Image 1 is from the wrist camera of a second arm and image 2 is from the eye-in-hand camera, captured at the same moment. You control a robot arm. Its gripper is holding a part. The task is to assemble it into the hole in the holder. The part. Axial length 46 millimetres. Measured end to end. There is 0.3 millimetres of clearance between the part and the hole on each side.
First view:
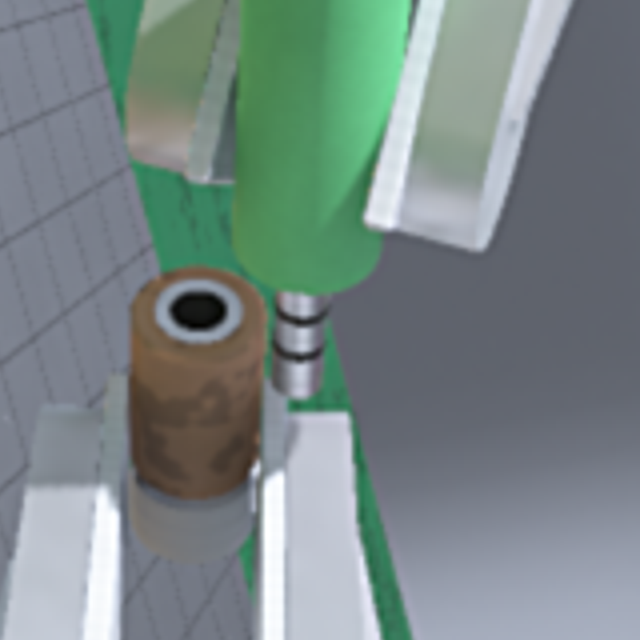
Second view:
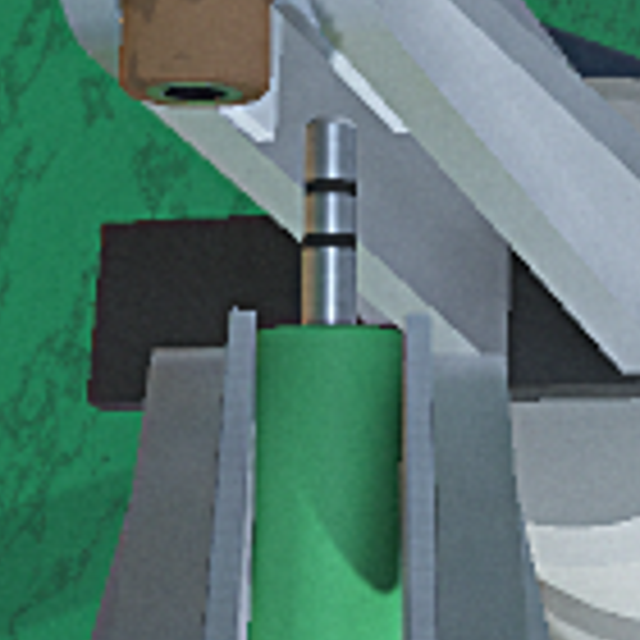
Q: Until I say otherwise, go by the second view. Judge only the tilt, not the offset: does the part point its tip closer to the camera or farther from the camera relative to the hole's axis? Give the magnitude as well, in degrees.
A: closer, 2°
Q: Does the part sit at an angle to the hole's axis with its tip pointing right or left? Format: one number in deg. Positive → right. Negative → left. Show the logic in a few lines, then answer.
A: Tip at (330, 119)
30 mm back along its center line: (326, 586)
If it were straight, that would be at (322, 586)
The difference has a component of 4.2 px right
At about 15.9 px/mm, that's 4.2 / 15.9 = 0.3 mm
Its back end leans asin(0.3 / 30) = 1° that way, so its tip points left
Answer: -1
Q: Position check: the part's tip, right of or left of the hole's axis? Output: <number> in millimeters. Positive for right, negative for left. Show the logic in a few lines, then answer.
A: Tip at (330, 119), hole at (194, 93)
Gap along the axis ≈ 0.6 mm
Pushed straight in, it lands at (330, 110)
Its miss has a component of 136.8 px right
Scale that way ≈ 15.5 px/mm
Offset = 136.8 / 15.5 = 8.8 mm
Answer: 8.8
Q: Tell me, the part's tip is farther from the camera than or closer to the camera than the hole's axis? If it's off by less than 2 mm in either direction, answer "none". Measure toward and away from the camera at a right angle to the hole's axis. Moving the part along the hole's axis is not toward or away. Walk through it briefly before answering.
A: The second view: tip at (330, 119), hole at (194, 93)
The first view: tip at (295, 383), hole at (198, 311)
Let g be the gap along the axis, d the offset away from the second view's camera, and s the offset to the right in the second view
s ≈ 8.8 mm
In the second view it looks 1.5 mm out along the axis: 0.97 g + 0.23 d - 0.01 s = 1.5
In the first view it looks -4.7 mm out along the axis: 0.69 g - 0.67 d - 0.27 s = -4.7
Solving: g = 0.7 mm, d = 4.1 mm
Answer: farther
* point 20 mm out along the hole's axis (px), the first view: (204, 91)
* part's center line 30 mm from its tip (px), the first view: (322, 43)
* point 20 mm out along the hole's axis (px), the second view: (184, 408)
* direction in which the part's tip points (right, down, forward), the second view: [0.00, -0.98, 0.20]
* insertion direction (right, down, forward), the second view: [0.00, -0.97, 0.23]
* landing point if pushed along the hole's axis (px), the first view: (295, 389)
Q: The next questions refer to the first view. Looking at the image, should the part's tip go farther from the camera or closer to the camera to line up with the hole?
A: farther
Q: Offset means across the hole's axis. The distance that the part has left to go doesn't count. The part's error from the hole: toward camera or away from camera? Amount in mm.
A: Toward camera, 6.9 mm.
